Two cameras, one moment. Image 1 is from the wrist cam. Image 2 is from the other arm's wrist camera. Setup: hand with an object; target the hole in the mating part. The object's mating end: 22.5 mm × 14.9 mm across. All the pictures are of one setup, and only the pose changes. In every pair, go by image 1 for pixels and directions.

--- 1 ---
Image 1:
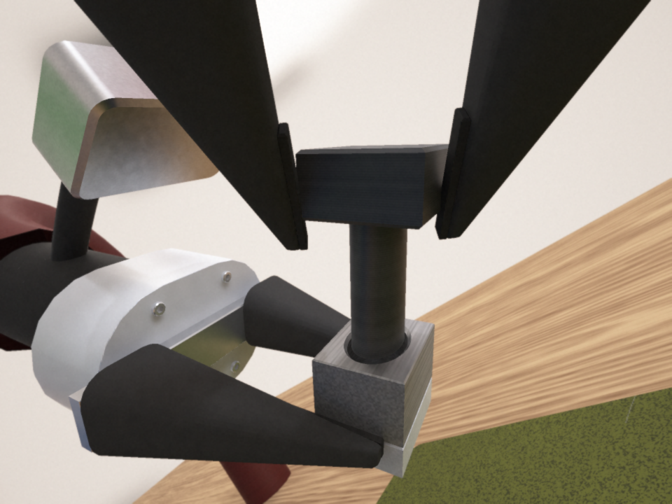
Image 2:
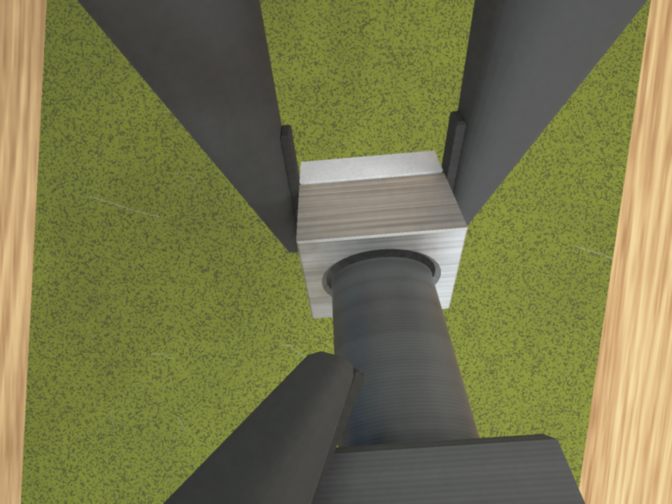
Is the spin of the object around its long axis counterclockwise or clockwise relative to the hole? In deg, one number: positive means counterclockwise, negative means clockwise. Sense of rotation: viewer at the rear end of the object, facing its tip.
0.0

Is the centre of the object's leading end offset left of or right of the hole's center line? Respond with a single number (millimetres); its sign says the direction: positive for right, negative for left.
0.1

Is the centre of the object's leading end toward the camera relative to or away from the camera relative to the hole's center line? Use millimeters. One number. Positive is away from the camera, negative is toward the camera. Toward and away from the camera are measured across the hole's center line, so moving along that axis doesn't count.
0.0

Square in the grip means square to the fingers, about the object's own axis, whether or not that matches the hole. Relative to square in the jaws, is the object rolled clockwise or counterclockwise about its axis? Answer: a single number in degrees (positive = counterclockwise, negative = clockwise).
-26.2

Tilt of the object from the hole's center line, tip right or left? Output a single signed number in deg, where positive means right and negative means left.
-0.1

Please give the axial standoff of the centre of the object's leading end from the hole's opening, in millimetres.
0.2 mm

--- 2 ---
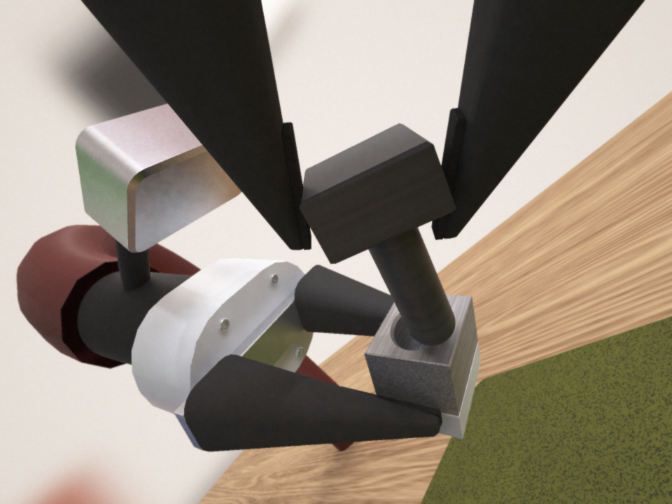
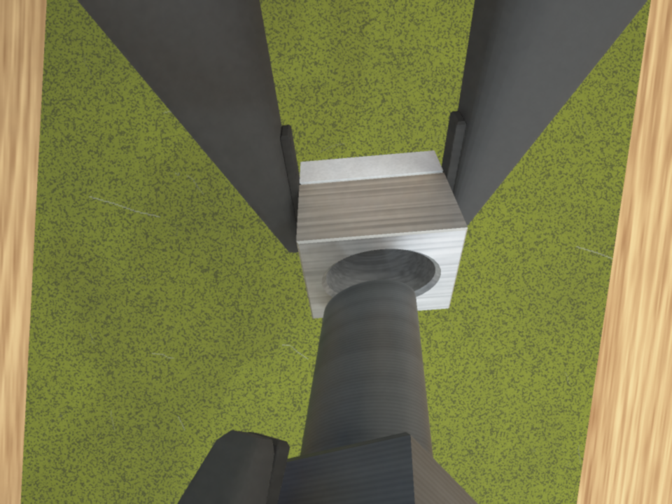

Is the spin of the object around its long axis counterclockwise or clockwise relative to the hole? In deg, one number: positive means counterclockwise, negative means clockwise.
29.7

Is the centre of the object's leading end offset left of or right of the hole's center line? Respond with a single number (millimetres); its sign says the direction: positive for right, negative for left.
3.1

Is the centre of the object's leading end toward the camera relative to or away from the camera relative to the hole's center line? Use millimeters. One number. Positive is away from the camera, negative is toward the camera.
-4.9

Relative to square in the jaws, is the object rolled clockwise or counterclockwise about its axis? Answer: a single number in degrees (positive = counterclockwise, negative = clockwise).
1.7

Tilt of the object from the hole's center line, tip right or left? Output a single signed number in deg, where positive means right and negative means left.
10.5

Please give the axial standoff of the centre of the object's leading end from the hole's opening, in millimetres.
4.1 mm
